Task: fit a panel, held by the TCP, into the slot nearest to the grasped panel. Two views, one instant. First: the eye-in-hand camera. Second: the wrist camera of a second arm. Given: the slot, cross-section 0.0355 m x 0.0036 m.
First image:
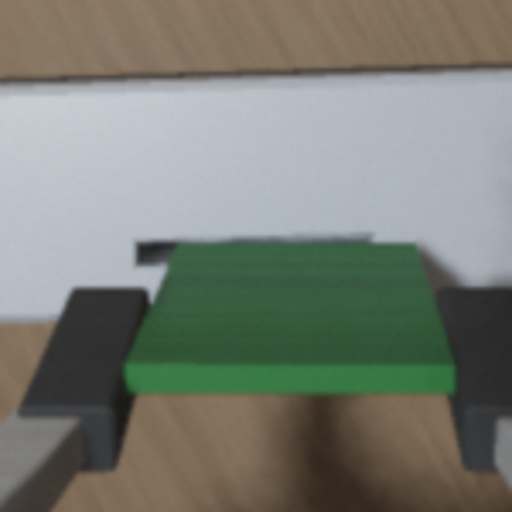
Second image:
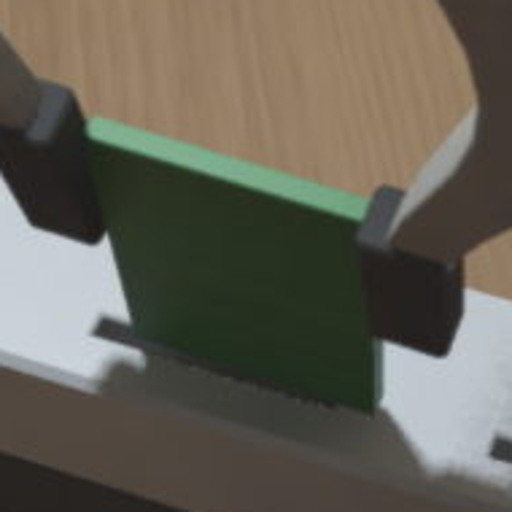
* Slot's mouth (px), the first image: (254, 251)
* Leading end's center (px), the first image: (296, 252)
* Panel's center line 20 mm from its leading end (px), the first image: (294, 300)
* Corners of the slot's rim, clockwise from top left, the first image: (135, 242), (372, 235), (373, 259), (136, 266)
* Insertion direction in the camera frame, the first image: [0.00, -0.02, 1.00]
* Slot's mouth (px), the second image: (215, 360)
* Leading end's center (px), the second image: (257, 367)
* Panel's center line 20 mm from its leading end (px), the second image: (246, 285)
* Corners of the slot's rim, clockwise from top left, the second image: (102, 314), (342, 387), (332, 407), (90, 333)
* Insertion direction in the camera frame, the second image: [-0.06, 0.59, 0.80]
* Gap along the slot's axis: 1.5 mm
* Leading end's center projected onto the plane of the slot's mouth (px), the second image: (258, 373)
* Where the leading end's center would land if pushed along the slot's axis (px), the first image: (296, 250)

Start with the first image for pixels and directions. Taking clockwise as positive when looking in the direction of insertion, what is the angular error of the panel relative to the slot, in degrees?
2°

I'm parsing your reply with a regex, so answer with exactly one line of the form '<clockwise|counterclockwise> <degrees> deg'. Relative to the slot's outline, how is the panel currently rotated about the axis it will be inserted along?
clockwise 2 deg

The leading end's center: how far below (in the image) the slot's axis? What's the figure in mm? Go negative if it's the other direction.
-0.1

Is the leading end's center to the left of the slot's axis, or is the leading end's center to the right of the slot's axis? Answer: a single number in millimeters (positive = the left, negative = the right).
-6.3

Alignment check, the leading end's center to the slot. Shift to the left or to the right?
Left

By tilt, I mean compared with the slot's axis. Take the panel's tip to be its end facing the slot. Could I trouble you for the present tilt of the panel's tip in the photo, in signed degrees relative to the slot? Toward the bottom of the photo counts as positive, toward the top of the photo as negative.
-7°

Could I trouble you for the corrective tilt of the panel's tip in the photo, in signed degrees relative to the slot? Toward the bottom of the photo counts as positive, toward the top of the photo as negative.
+7°
